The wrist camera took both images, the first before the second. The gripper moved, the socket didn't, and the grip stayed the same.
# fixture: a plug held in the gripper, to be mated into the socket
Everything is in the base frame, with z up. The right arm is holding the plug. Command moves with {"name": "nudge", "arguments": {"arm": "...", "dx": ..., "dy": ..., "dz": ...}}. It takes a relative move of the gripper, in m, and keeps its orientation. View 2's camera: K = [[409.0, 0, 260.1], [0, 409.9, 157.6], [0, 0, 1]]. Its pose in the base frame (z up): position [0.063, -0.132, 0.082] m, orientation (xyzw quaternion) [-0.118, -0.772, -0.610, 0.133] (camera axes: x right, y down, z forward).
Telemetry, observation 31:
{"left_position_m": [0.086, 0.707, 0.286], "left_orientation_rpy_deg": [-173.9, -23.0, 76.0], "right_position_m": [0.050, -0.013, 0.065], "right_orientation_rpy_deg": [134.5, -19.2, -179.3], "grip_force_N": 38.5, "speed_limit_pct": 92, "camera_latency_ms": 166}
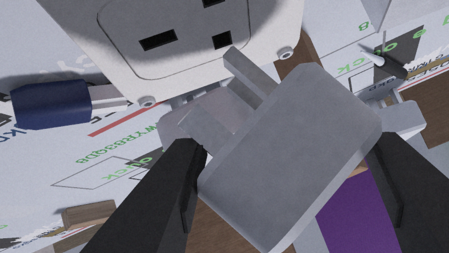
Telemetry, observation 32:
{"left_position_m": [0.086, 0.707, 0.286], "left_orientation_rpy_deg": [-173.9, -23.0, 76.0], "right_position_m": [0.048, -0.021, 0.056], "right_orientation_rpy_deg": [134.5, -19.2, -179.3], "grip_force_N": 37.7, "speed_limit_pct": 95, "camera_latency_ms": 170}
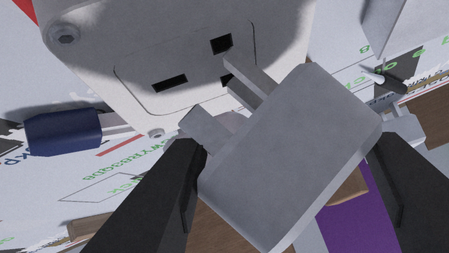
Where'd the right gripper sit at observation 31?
[0.050, -0.013, 0.065]
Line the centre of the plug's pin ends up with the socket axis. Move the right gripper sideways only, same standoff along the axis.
{"name": "nudge", "arguments": {"arm": "right", "dx": 0.001, "dy": 0.002, "dz": 0.000}}
